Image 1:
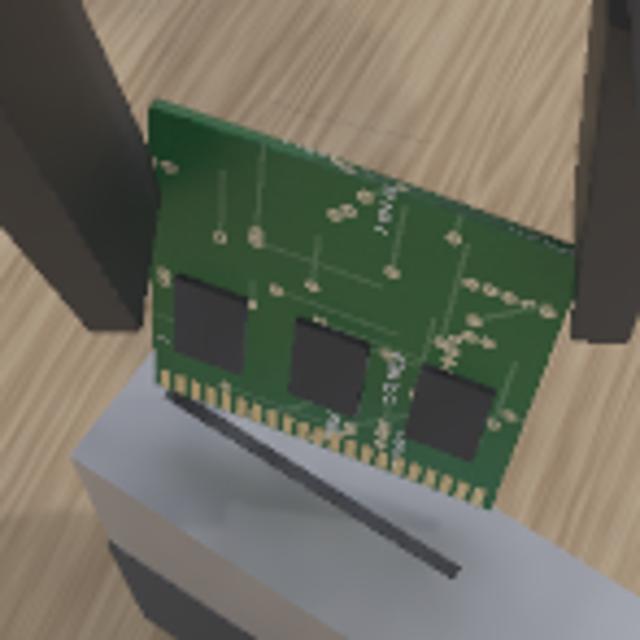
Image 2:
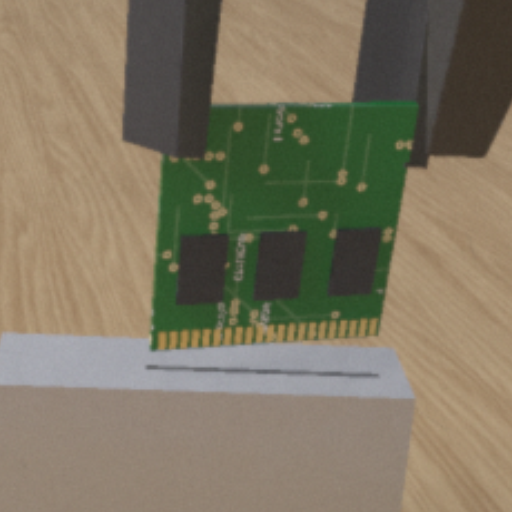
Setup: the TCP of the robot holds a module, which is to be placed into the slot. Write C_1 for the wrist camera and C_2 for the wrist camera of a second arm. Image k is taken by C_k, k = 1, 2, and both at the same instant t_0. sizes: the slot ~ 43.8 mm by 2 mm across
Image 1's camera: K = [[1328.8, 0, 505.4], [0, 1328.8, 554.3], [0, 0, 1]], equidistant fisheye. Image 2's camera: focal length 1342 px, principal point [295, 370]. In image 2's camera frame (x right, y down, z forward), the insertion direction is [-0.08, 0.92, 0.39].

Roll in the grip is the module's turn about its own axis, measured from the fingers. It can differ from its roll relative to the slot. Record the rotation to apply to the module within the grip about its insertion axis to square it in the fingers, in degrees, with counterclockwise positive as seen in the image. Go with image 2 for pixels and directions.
+15.5°
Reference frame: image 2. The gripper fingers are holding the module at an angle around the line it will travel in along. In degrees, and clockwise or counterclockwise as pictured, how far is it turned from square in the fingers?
15.5 degrees, clockwise
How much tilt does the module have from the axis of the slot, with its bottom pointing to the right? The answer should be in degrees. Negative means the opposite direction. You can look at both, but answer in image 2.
-2.0
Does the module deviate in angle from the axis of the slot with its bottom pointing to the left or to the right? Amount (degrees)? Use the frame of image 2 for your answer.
2.0° left
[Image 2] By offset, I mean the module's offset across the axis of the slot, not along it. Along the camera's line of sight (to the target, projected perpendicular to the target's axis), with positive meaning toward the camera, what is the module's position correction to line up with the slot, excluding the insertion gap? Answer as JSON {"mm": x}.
{"mm": -2.7}
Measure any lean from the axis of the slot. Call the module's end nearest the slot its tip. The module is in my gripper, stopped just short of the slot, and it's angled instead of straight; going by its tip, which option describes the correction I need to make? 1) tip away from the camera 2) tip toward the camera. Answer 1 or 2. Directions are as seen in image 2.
2
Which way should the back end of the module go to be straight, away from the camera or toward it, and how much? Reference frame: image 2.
Away from the camera, 10.0 degrees.
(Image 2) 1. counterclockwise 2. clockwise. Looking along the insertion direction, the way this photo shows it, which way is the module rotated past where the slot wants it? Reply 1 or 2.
1
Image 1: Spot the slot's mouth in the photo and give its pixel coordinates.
[308, 480]
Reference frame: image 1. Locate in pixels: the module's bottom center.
[322, 442]
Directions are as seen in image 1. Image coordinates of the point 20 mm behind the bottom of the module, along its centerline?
[337, 342]
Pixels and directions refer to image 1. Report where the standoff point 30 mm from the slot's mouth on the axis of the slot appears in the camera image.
[303, 373]
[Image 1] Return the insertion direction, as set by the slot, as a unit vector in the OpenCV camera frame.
[-0.12, 0.31, 0.94]
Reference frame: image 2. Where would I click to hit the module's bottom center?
[266, 341]
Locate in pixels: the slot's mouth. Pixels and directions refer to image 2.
[264, 371]
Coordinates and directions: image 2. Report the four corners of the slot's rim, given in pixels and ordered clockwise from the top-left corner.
[146, 365], [378, 373], [380, 377], [146, 369]
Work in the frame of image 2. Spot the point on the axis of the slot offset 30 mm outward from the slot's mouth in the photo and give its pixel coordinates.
[276, 217]
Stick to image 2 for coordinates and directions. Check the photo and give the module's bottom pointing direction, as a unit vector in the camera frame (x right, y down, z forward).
[-0.11, 0.83, 0.55]
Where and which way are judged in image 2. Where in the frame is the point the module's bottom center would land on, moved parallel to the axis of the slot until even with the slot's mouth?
[263, 377]
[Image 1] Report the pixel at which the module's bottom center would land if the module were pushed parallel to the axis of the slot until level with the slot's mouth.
[322, 464]
